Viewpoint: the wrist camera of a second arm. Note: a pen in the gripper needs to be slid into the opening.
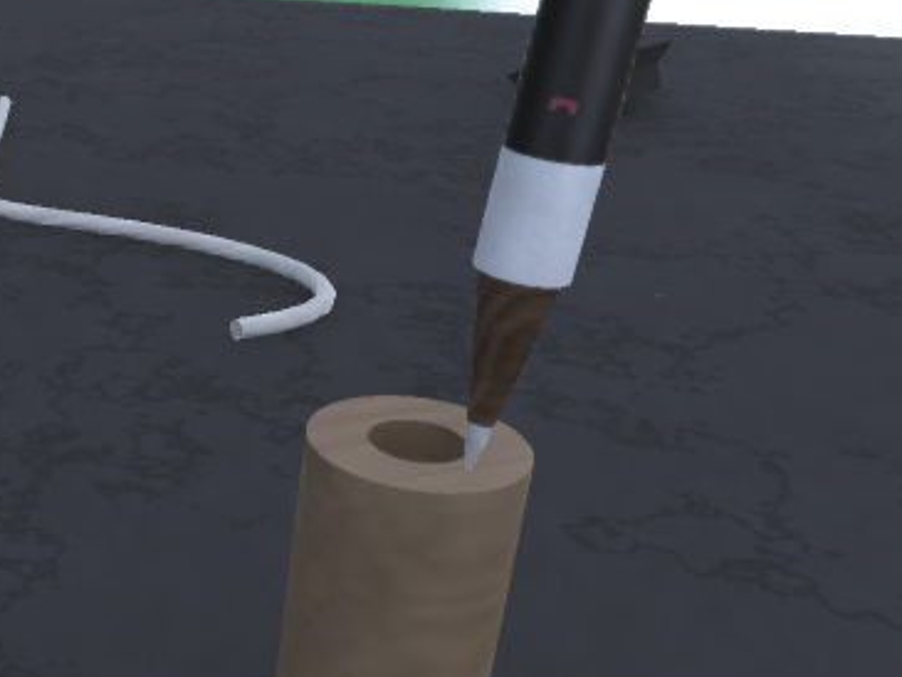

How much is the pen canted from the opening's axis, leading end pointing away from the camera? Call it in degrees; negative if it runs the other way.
-2.3

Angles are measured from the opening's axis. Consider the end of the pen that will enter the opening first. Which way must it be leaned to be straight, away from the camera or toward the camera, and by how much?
Away from the camera, 2.3°

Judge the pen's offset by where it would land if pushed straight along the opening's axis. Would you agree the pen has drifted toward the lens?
Yes

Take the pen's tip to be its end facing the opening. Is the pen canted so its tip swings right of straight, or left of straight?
Left

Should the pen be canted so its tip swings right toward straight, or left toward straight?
Right
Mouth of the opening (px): (418, 440)
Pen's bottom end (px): (468, 468)
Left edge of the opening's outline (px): (367, 432)
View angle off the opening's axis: 65.4°
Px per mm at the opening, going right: 11.7
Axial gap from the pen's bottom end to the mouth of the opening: 0.2 mm
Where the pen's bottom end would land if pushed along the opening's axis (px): (467, 470)
